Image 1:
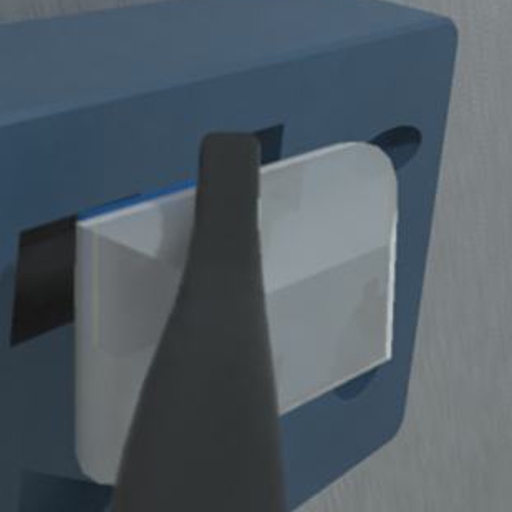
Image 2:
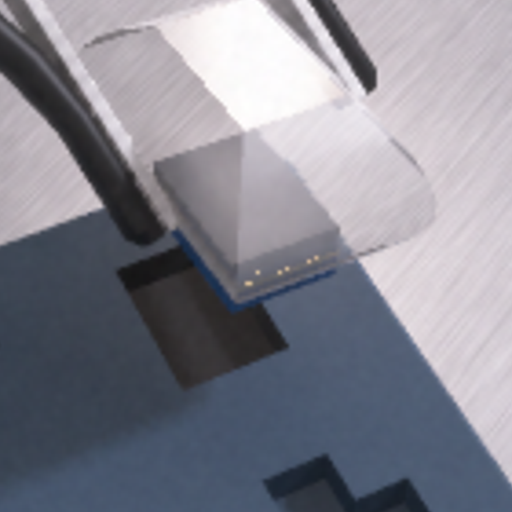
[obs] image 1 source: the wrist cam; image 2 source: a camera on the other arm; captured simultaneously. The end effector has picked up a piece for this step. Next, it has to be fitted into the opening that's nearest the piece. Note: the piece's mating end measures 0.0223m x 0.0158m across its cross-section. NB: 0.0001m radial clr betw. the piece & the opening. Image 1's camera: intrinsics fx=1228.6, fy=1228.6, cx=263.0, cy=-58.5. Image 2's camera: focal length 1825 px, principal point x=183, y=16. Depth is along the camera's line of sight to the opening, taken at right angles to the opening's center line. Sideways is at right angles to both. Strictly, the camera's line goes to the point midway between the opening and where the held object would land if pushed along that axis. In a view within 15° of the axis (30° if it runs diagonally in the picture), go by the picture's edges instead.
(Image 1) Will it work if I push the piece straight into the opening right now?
No. Swing the piece's back end 8° away from the camera, pivoting on its leading end. Roll it 2° clockwise, as seen from its back end. Shift the piece 5.5 mm down in the image and 3.0 mm away from the camera. Then slide it straight in.

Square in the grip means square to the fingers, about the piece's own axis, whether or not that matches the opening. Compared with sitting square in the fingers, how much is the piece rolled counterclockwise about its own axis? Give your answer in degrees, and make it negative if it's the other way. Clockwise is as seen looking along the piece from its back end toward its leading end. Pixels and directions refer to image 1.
-11
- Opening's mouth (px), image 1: x=78, y=266
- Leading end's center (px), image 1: x=142, y=249
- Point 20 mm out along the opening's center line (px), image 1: x=187, y=321
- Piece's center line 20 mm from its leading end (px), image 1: x=250, y=298
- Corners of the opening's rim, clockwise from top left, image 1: x=19, y=231, x=140, y=192, x=129, y=298, x=9, y=348
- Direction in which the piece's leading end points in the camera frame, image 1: [-0.71, -0.12, 0.69]
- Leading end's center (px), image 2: x=242, y=244
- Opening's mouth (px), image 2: x=200, y=308
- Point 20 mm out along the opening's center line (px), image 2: x=198, y=215
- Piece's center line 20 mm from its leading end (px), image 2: x=246, y=130
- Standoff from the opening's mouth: 10.9 mm
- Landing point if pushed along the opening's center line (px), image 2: x=242, y=294
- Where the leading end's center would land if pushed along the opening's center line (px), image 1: x=84, y=222

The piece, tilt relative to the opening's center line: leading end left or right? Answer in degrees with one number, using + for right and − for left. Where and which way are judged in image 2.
-1

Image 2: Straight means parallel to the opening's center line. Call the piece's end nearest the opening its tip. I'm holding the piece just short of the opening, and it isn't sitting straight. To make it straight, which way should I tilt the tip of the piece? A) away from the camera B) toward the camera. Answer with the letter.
A
